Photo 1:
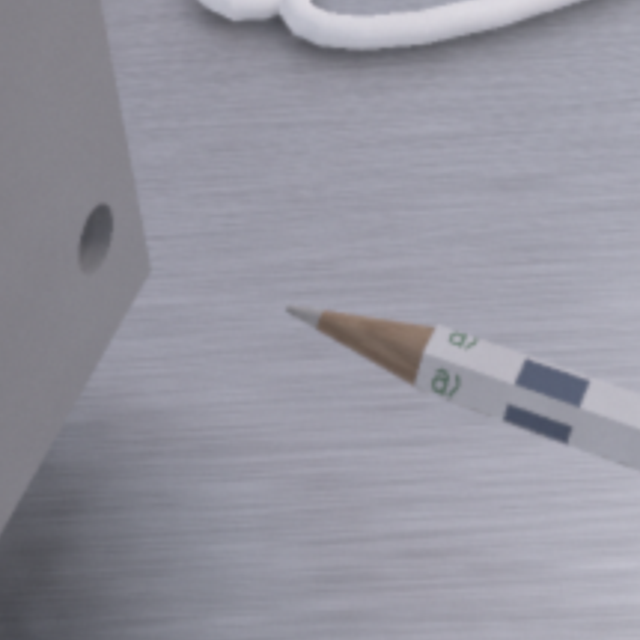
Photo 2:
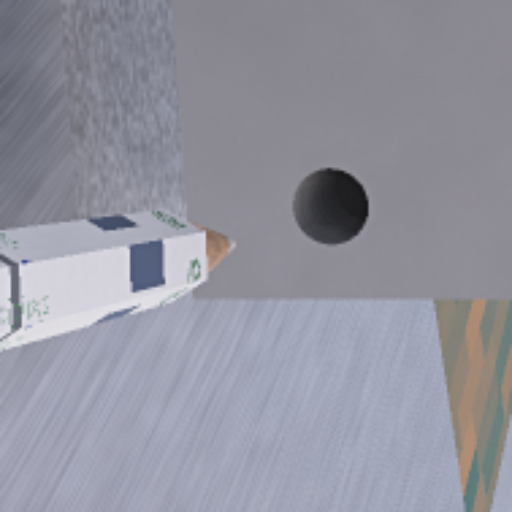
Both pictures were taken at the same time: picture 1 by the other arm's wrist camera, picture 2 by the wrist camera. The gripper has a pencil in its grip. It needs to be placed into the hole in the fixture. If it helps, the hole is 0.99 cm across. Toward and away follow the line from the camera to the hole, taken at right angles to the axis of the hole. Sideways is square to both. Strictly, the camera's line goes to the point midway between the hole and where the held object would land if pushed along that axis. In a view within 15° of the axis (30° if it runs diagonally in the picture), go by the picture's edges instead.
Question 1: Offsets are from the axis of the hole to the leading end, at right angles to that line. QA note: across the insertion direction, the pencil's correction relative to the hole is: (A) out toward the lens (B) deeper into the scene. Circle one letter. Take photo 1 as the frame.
A
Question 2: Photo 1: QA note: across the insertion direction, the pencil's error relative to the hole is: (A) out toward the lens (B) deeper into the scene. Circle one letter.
B
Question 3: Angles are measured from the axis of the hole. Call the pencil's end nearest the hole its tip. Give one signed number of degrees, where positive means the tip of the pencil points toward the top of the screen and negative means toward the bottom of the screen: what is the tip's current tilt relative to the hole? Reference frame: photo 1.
4
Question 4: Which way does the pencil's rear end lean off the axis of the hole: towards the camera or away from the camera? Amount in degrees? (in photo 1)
towards, 3°
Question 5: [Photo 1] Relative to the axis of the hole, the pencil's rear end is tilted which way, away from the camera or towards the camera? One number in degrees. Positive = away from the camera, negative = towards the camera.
-3
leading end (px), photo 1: (287, 308)
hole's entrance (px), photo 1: (96, 239)
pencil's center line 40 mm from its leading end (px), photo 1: (588, 415)
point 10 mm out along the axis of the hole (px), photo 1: (164, 257)
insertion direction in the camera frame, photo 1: [-0.93, -0.26, 0.26]
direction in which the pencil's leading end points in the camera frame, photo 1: [-0.89, -0.33, 0.31]
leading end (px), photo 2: (232, 242)
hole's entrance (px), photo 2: (330, 206)
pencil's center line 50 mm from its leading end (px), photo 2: (31, 284)
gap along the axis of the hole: 27 mm
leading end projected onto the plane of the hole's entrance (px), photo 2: (300, 209)
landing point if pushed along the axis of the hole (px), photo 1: (101, 257)
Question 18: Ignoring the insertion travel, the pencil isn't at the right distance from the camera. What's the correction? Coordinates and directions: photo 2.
Bring it closer to the camera.
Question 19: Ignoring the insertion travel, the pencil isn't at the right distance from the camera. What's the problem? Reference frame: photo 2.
It's too far from the camera.
